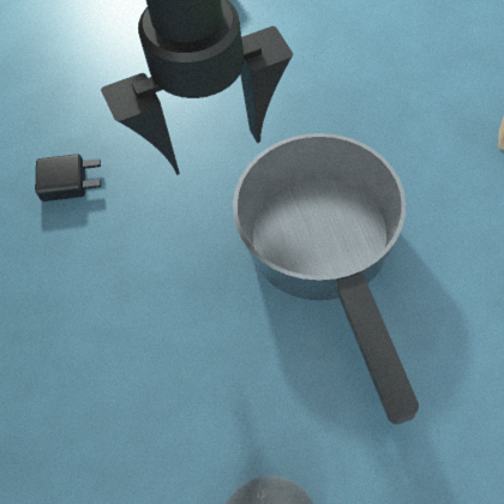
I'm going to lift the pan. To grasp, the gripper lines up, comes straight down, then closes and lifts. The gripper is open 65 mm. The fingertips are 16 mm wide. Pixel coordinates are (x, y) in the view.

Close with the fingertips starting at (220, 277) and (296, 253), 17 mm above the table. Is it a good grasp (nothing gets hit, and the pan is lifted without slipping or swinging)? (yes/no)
no
